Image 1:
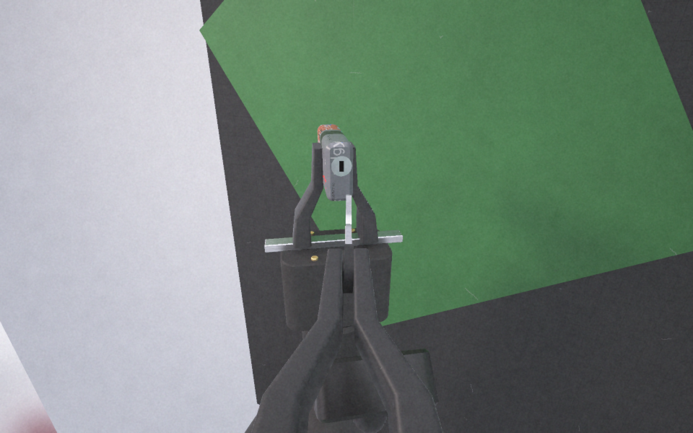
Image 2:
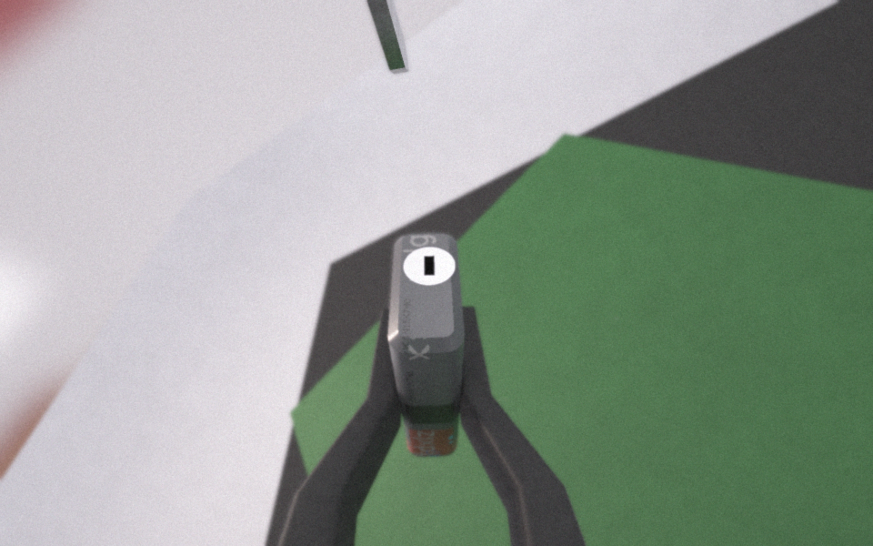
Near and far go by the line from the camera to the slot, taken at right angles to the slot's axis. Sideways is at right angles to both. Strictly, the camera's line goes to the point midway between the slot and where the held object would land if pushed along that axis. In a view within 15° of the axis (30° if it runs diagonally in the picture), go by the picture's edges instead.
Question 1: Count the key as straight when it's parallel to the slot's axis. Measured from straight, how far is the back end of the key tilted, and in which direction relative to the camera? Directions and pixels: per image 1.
17°, away from the camera
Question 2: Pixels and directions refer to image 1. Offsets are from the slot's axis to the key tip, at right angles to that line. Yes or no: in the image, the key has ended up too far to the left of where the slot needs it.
Yes
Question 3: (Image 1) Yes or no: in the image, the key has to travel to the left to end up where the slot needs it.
No
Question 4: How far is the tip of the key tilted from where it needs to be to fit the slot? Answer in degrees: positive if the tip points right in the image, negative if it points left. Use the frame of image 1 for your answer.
+16°
